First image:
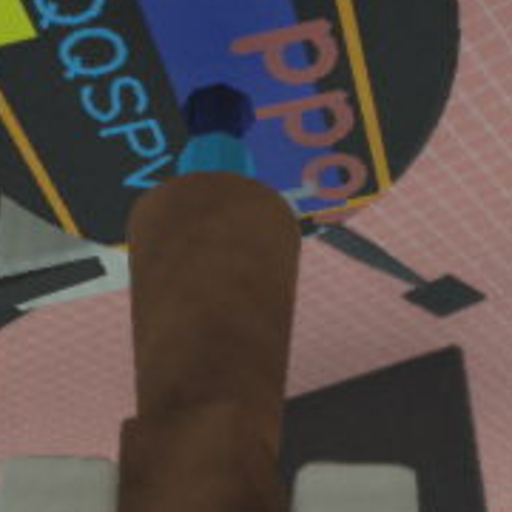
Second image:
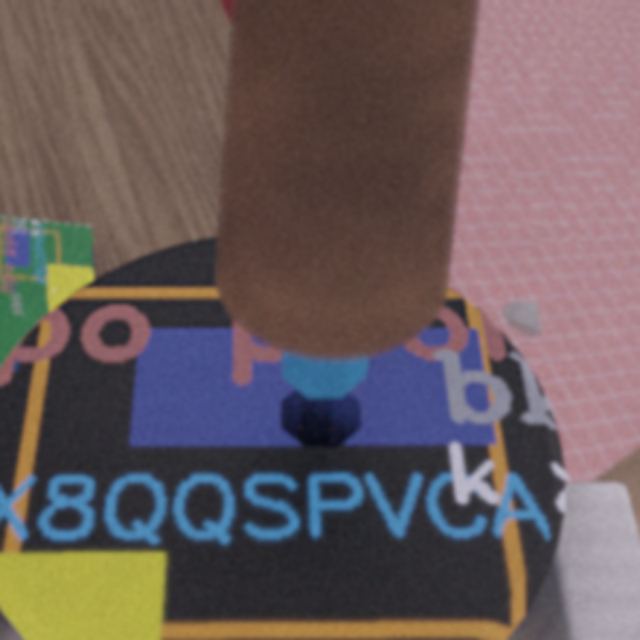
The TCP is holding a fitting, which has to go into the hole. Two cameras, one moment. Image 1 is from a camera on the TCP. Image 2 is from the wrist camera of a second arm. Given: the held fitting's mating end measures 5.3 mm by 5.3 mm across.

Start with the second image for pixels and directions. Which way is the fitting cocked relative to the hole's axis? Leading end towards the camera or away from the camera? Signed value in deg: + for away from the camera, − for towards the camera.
0.0
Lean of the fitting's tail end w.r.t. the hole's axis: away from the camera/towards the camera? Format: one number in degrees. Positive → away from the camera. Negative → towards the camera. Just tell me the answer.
0.0
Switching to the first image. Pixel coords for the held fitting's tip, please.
(216, 160)
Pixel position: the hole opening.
(218, 114)
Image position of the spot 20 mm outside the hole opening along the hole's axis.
(213, 310)
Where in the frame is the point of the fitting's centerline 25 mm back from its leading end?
(209, 431)
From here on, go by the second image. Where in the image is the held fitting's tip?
(323, 366)
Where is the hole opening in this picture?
(320, 414)
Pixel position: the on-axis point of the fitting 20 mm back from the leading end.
(349, 69)
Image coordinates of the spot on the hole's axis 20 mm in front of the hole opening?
(342, 171)
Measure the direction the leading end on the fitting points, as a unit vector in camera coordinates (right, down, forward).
[-0.01, 0.48, 0.87]
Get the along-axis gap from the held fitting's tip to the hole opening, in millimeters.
5 mm
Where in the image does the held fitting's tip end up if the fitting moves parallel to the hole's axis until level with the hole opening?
(319, 414)
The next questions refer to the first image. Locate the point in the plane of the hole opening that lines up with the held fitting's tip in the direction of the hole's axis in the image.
(217, 113)
